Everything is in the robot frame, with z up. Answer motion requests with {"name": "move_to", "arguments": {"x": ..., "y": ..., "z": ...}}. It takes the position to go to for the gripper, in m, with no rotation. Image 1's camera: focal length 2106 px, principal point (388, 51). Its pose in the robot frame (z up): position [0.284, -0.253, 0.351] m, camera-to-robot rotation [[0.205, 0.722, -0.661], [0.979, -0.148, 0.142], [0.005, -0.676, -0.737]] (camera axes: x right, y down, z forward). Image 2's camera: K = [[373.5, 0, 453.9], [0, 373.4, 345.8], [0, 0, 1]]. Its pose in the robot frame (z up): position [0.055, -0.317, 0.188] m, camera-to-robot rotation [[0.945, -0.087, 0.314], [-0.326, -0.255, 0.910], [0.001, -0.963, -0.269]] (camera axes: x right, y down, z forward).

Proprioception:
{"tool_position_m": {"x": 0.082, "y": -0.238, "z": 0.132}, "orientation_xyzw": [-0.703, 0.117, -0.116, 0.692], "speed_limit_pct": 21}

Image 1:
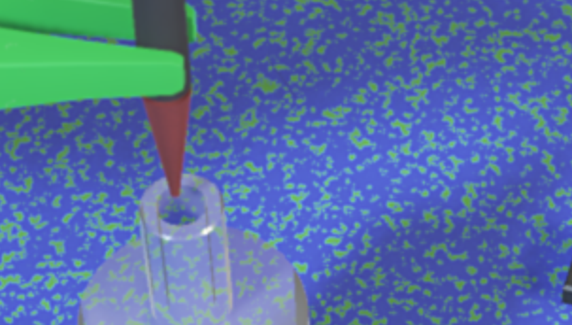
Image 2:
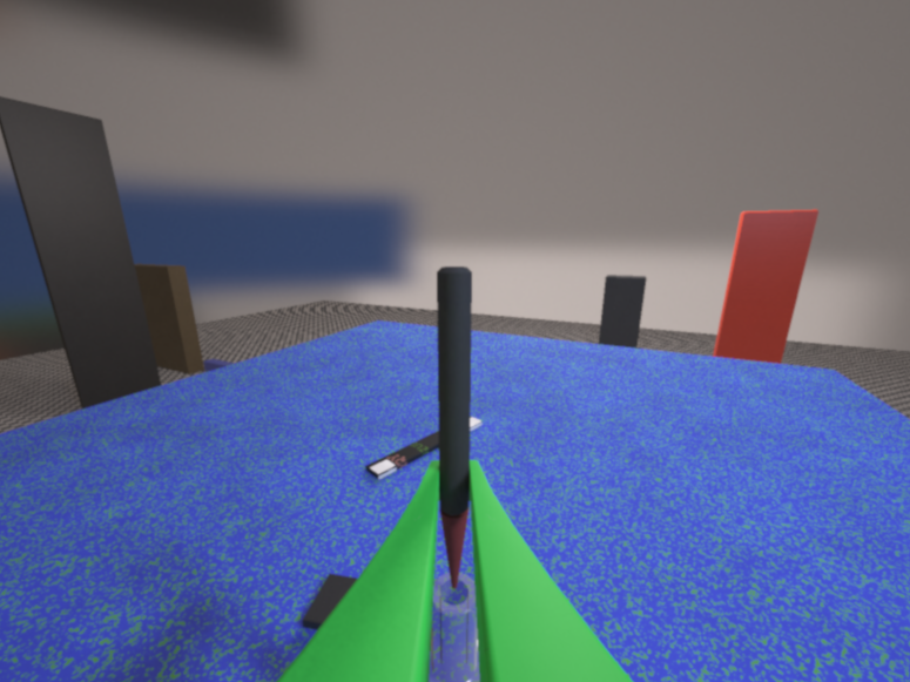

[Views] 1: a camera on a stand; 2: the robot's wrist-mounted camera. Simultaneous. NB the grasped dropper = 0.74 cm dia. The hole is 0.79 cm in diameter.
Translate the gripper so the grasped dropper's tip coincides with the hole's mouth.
{"name": "move_to", "arguments": {"x": 0.082, "y": -0.237, "z": 0.129}}
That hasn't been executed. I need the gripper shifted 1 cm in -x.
{"name": "move_to", "arguments": {"x": 0.072, "y": -0.238, "z": 0.132}}
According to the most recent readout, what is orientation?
[-0.703, 0.117, -0.116, 0.692]
